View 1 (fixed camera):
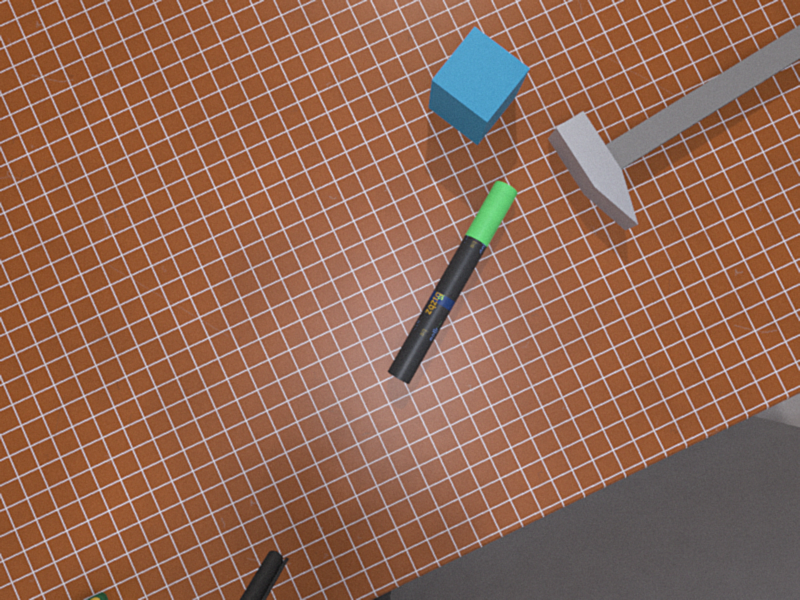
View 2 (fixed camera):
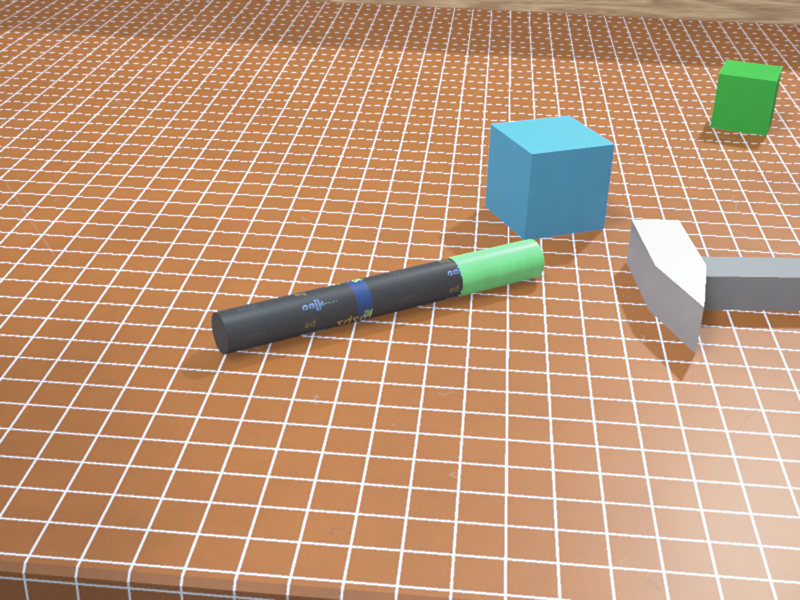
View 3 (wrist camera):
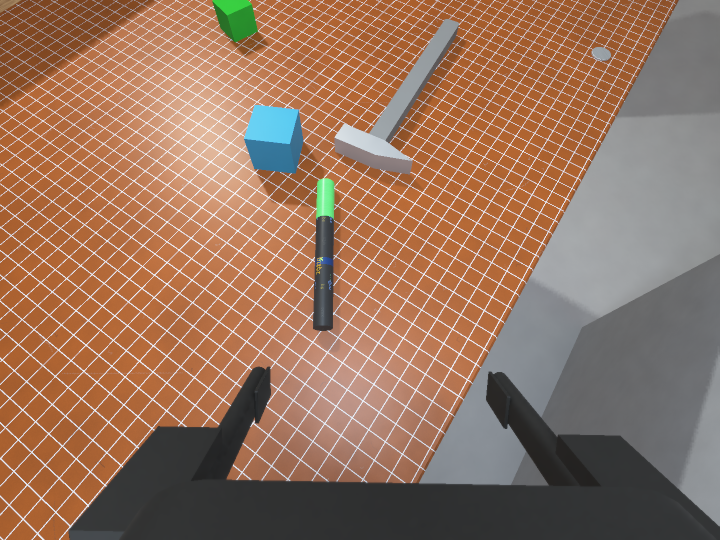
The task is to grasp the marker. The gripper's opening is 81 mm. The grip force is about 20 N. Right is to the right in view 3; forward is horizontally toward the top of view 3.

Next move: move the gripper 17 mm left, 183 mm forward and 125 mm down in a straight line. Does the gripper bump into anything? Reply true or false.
false
